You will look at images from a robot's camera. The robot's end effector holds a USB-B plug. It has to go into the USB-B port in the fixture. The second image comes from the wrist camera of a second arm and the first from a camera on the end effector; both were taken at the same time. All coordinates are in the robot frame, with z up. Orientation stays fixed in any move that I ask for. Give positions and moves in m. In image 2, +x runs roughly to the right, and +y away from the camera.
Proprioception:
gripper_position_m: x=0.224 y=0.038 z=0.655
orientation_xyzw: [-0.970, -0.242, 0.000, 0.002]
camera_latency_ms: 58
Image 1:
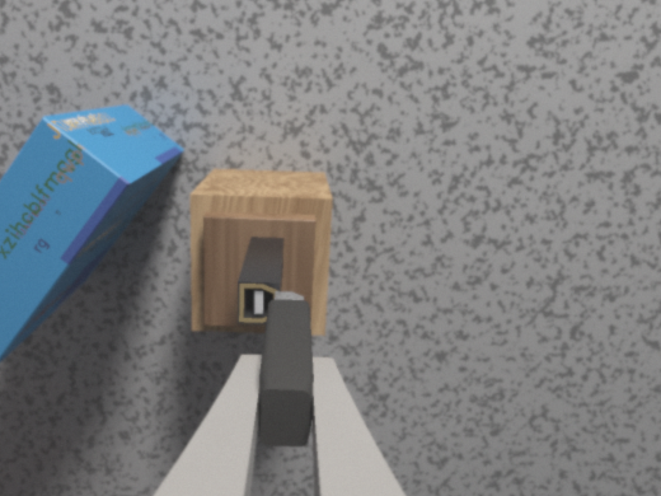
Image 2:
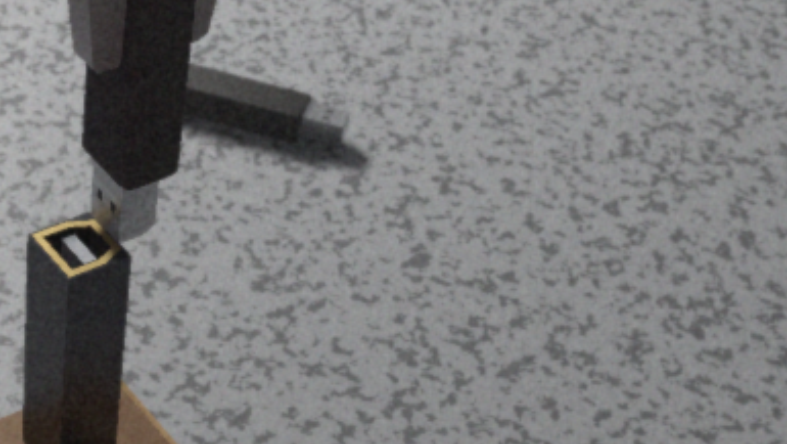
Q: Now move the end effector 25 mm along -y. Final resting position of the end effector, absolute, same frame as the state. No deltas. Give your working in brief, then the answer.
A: Now at x=0.224 y=0.038 z=0.655
Move by x=0.000 y=-0.025 z=0.000
x: 0.224 + 0.000 = 0.224
y: 0.038 - 0.025 = 0.013
z: 0.655 + 0.000 = 0.655
Answer: x=0.224 y=0.013 z=0.655

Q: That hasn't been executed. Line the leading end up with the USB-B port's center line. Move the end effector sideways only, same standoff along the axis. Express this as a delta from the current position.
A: x=-0.007 y=-0.004 z=0.000

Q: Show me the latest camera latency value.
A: 58 ms
